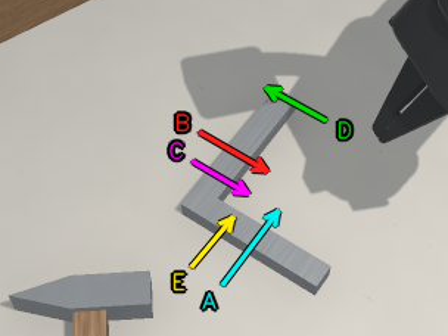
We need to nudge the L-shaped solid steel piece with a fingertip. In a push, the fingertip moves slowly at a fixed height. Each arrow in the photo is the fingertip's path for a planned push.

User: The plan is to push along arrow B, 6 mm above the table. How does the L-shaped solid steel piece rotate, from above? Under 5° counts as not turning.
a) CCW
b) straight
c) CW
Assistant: c
